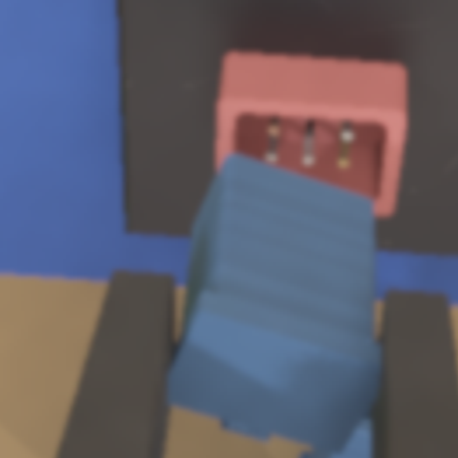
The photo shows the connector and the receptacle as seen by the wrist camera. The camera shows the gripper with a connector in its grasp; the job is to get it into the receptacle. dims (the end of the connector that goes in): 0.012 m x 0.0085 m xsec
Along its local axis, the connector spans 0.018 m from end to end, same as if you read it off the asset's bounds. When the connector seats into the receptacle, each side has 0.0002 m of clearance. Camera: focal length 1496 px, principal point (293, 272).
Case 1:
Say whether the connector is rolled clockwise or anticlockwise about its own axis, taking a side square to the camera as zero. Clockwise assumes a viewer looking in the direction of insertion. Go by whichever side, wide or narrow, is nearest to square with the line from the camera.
Clockwise
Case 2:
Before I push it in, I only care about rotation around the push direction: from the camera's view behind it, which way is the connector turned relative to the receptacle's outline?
Clockwise
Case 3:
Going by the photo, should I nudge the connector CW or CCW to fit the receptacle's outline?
Nudge it 18° CCW.
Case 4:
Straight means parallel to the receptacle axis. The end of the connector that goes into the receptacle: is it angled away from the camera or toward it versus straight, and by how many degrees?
Away from the camera, 5°
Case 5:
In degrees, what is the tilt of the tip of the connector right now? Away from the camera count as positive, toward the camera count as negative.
+5°
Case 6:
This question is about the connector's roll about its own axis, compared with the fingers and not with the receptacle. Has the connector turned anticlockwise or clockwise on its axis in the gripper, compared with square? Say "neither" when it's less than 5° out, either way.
Clockwise
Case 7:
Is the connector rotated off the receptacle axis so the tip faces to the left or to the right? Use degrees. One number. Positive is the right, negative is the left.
-1
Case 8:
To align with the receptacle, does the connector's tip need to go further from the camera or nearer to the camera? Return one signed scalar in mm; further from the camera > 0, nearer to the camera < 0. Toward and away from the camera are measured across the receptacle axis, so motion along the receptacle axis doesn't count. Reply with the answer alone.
2.6
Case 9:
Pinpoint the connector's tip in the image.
(282, 214)
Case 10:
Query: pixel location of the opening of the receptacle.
(308, 159)
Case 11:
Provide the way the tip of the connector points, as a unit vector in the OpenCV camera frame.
[0.03, -0.65, 0.76]
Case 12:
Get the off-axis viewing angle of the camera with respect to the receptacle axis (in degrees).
41°
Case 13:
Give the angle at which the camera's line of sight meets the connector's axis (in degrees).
39°
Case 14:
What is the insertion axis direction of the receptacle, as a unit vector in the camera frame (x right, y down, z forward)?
[0.04, -0.71, 0.70]
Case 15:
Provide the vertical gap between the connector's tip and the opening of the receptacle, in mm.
9.6 mm
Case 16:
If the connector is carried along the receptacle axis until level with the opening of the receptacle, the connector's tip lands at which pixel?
(288, 133)
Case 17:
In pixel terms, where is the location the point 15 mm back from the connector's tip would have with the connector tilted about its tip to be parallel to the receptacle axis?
(272, 364)
